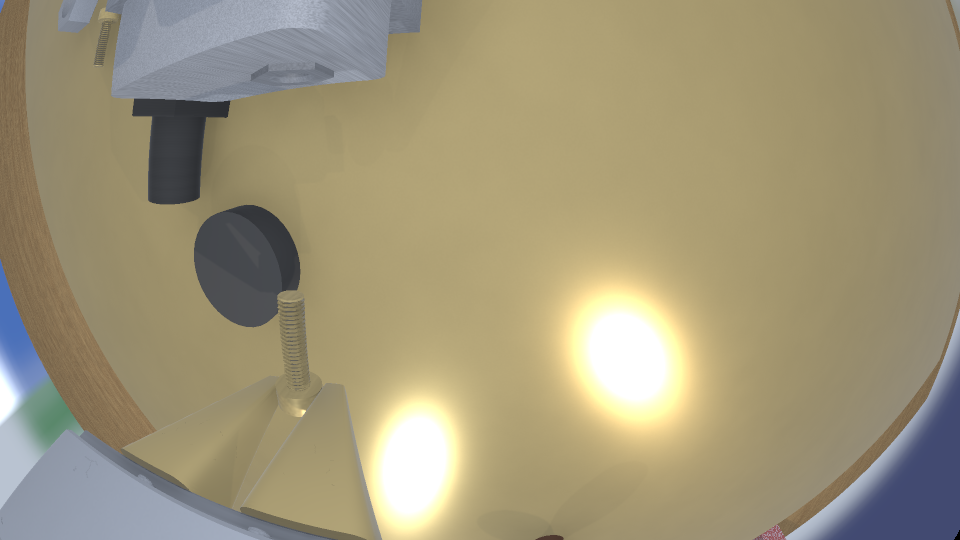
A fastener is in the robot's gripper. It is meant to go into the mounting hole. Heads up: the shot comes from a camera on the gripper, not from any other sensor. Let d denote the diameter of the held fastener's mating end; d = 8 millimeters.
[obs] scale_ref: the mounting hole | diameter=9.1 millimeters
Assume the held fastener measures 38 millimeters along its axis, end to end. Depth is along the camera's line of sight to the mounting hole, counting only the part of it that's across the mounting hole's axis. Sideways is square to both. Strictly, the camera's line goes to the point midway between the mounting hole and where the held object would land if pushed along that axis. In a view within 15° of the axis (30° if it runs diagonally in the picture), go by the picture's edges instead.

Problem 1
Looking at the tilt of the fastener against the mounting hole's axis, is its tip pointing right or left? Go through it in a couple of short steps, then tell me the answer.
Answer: Tip at (290, 295)
30 mm back along its center line: (298, 384)
If it were straight, that would be at (309, 383)
The difference has a component of 10.8 px left
At about 3.08 px/mm, that's 10.8 / 3.08 = 3.5 mm
Its tail end leans asin(3.5 / 30) = 7° that way, so its tip points right
So: Right
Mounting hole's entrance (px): (292, 78)
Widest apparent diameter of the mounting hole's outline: 36 px
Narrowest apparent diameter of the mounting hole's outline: 7 px
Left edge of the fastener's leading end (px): (277, 295)
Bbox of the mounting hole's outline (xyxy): [274, 74, 309, 81]
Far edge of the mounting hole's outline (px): (291, 81)
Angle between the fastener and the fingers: 85°

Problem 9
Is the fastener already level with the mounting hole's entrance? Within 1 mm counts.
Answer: No
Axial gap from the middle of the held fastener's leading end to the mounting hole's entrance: 56.2 mm
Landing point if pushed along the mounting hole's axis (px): (279, 79)
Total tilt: 7°
